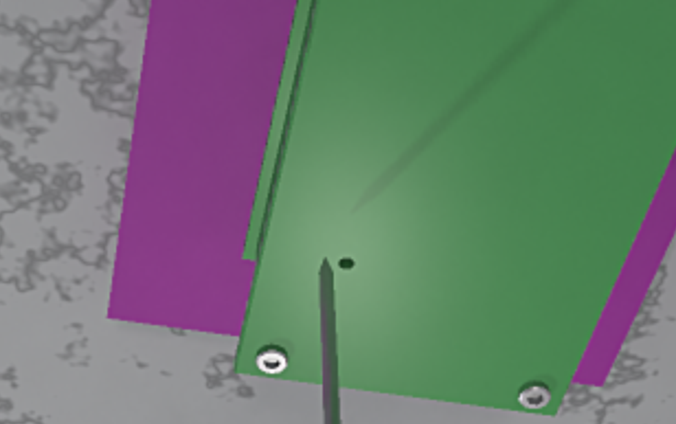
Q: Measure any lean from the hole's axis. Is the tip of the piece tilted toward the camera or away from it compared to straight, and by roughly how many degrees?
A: Away from the camera, 3°
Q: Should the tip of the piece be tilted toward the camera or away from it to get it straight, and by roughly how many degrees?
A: Toward the camera, 3°
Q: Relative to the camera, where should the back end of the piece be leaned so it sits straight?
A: Away from the camera
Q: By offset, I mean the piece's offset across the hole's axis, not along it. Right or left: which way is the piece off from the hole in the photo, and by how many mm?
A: Left, 3.1 mm
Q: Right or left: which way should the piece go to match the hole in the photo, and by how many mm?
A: Right, 3.1 mm
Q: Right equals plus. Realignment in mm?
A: 3.1 mm
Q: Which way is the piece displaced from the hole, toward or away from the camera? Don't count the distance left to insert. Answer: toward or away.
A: toward
